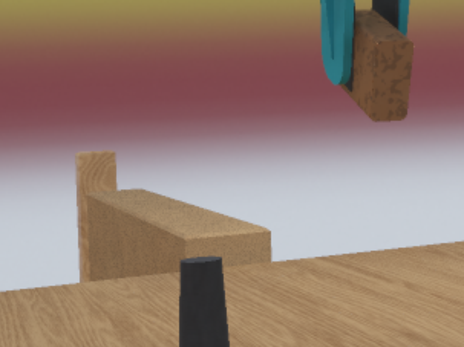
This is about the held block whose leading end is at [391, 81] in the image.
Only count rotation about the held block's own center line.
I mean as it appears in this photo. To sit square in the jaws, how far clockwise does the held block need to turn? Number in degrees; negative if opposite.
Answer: -5
